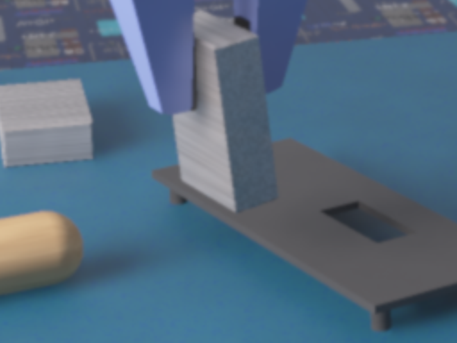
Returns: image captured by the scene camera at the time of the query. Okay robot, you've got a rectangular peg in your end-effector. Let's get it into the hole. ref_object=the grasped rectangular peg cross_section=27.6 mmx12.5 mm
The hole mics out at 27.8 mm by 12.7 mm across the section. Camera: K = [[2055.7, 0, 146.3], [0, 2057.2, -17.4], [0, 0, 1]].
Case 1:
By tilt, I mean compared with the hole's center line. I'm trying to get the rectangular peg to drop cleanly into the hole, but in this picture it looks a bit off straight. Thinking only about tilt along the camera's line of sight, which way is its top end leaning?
Toward the camera
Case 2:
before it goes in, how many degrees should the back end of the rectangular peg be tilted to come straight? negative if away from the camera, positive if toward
-3°
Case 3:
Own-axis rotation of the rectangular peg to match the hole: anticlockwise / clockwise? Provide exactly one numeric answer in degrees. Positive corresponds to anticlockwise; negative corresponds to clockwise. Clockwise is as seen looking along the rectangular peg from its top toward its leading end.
0
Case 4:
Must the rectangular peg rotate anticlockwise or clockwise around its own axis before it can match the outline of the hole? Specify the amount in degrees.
0°
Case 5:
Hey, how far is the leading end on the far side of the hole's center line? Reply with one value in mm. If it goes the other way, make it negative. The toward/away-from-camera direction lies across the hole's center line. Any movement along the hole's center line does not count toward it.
-20.7
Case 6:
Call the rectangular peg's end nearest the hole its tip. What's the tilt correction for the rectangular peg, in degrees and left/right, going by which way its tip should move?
5° left
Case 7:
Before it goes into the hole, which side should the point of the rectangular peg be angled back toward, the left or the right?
It should be angled back toward the left.
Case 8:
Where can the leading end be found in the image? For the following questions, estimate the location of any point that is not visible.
(229,190)
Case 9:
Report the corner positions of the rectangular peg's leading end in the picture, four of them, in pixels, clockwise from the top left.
(185,182), (222,169), (275,199), (237,213)
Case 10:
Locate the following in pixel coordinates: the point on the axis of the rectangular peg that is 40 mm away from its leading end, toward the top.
(210,43)
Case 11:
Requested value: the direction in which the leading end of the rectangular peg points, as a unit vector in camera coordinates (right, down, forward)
[0.13, 0.95, 0.30]
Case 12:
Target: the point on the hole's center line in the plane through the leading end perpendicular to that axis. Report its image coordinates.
(365,158)
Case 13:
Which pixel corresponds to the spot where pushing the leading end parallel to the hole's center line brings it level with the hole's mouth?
(232,255)
